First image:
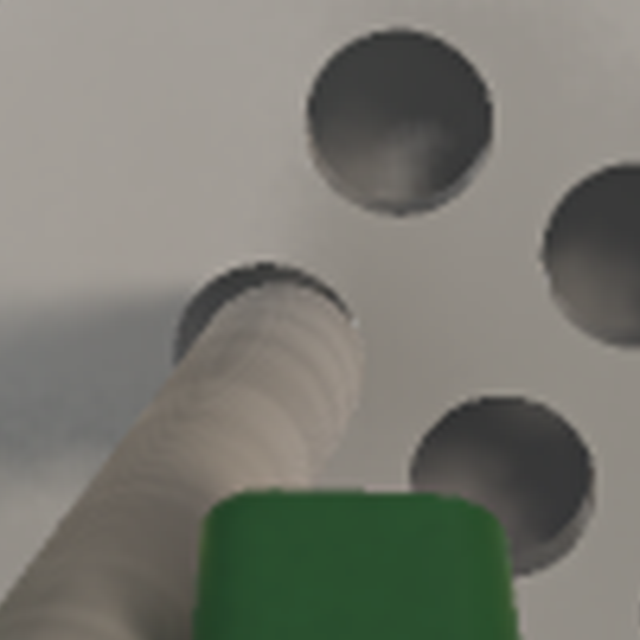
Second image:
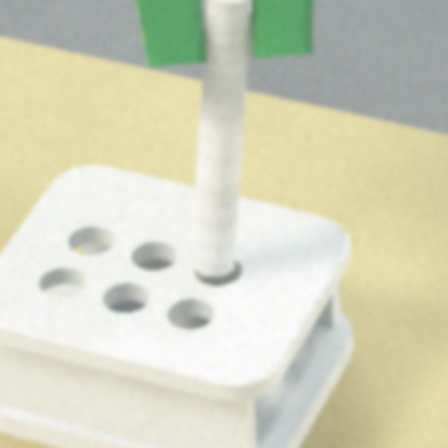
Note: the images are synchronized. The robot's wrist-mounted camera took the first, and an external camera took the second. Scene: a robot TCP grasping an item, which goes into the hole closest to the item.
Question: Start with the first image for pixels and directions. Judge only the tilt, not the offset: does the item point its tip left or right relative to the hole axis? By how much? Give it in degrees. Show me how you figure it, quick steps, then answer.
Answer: Tip at (282, 366)
30 mm back along its center line: (152, 576)
If it were straight, that would be at (239, 572)
The difference has a component of 87.5 px left
At about 30.99 px/mm, that's 87.5 / 30.99 = 2.8 mm
Its back end leans asin(2.8 / 30) = 5° that way, so its tip points right
Answer: 5° right
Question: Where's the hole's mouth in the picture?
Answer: (266, 355)
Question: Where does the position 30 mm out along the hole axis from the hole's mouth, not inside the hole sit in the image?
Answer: (221, 555)
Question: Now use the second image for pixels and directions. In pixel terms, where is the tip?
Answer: (213, 262)
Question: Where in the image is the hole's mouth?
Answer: (218, 271)
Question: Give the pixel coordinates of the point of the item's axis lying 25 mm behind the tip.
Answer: (221, 134)
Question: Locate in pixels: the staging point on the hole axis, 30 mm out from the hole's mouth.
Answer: (209, 119)
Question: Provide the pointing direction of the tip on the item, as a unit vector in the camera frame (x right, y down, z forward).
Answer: [-0.02, 0.86, 0.52]
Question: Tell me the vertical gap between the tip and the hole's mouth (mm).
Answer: 1.9
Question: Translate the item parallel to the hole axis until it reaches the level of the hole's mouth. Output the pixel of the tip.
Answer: (213, 271)
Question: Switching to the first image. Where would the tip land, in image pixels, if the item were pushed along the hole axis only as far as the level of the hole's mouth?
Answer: (284, 356)
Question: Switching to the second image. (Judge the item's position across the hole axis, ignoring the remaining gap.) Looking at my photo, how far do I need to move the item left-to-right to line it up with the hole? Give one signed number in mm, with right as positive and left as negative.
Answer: +0.7 mm
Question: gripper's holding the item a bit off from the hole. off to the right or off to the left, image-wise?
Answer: to the left
